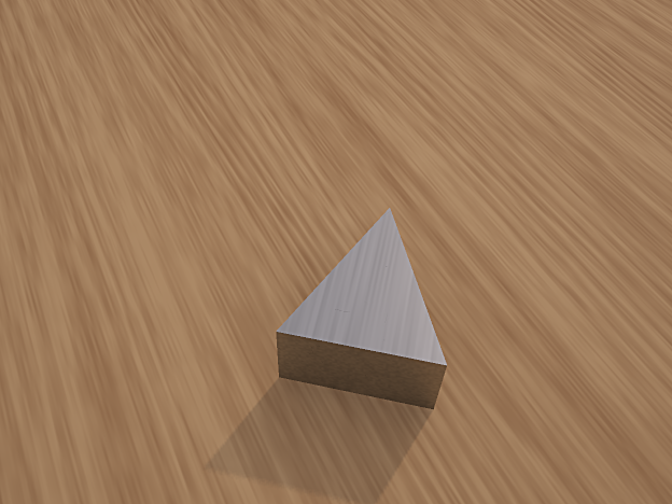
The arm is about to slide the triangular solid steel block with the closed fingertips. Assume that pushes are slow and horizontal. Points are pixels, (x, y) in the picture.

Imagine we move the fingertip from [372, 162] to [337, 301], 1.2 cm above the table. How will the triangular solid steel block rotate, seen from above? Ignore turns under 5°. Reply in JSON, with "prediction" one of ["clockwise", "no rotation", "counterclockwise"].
{"prediction": "no rotation"}
